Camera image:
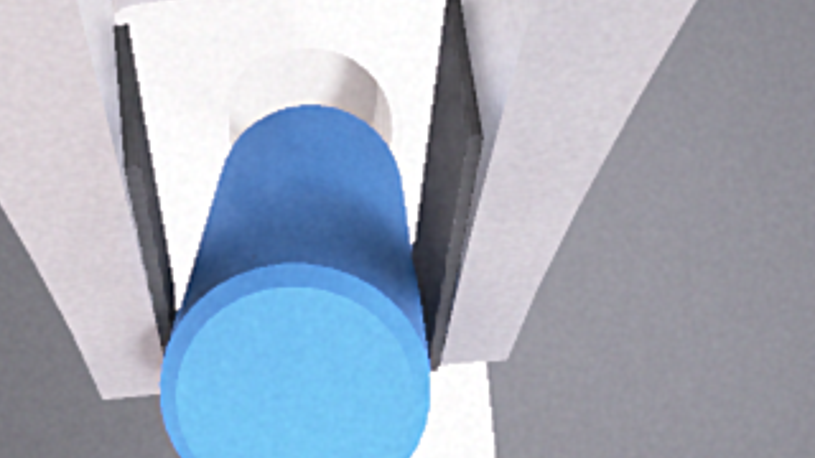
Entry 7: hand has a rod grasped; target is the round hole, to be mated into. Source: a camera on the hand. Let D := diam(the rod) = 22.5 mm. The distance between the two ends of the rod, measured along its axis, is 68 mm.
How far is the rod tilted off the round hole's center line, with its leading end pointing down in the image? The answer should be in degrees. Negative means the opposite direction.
2
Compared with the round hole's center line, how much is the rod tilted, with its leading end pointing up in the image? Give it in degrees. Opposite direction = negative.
-2
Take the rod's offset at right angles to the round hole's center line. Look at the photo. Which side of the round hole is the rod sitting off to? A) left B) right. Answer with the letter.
A
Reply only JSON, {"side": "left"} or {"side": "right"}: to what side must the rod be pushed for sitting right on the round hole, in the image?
{"side": "right"}
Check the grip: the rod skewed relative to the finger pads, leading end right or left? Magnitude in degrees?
Right, 5 deg
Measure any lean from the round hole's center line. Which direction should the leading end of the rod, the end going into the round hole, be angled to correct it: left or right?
left
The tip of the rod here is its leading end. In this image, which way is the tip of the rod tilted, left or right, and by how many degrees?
Right, 5 degrees
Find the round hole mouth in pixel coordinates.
(311, 133)
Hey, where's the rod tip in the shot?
(310, 195)
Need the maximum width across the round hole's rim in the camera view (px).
166 px
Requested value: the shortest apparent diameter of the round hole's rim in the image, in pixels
161 px
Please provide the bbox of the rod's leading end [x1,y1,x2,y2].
[230, 114, 391, 272]
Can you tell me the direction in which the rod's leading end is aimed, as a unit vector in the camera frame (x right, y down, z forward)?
[0.00, -0.38, 0.93]
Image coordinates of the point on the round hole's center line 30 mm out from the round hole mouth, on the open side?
(330, 193)
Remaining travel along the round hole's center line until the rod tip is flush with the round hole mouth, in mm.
Hard to tell from nearly end-on: roughly 25 to 49 mm. A side view would settle it.
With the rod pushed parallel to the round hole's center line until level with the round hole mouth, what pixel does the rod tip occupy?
(294, 135)
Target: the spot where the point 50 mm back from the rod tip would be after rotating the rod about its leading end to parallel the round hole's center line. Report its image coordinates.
(351, 345)
